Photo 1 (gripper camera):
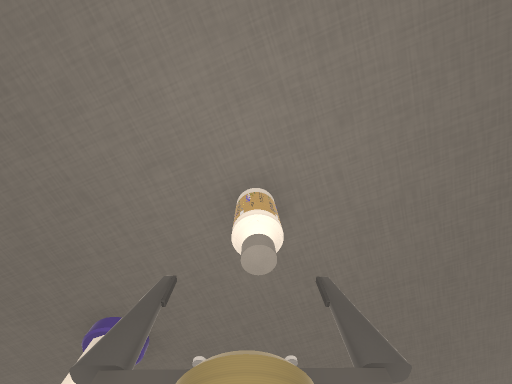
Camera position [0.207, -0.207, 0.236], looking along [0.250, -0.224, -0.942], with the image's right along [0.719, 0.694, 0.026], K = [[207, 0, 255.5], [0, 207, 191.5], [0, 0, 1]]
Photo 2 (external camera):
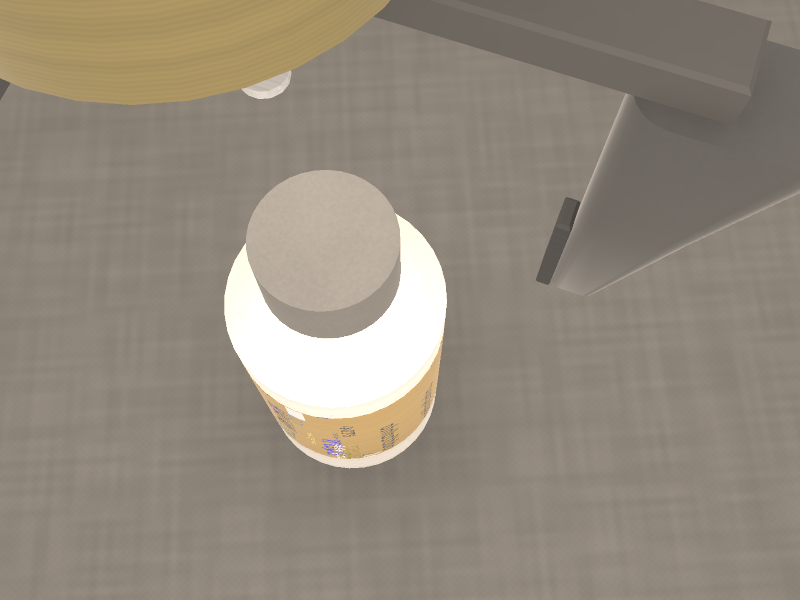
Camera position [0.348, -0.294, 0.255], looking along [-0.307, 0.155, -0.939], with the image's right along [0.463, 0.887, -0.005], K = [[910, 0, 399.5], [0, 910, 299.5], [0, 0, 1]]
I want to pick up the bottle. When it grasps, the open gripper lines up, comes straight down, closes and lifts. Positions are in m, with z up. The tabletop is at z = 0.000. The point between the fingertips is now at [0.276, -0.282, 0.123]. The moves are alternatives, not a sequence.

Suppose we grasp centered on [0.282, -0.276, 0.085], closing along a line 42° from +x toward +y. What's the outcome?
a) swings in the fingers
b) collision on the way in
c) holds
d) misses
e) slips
c

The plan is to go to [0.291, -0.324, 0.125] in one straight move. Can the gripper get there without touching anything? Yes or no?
Yes

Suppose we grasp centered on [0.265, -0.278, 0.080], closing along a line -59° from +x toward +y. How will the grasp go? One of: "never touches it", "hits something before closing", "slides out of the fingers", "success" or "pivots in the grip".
slides out of the fingers

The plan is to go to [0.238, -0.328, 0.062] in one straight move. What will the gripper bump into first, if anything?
The bottle

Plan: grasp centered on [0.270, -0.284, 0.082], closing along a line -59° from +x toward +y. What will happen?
It slips out as the fingers close.

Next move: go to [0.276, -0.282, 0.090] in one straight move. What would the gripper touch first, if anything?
Nothing

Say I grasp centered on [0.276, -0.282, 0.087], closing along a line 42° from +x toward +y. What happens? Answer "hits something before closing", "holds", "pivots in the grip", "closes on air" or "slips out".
holds

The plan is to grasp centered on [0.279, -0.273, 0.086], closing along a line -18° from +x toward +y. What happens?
It's held firmly, and lifts cleanly.

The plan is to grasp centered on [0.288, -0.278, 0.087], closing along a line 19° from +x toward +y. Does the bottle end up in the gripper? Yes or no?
Yes

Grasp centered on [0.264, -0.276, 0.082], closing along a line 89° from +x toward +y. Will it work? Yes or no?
No

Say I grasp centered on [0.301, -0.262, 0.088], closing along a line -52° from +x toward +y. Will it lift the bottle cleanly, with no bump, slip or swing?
No.

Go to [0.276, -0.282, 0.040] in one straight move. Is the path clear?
No.

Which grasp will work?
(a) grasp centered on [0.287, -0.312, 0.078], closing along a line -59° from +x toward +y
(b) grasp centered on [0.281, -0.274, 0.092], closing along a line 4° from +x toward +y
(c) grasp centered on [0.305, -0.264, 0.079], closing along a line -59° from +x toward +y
(b)
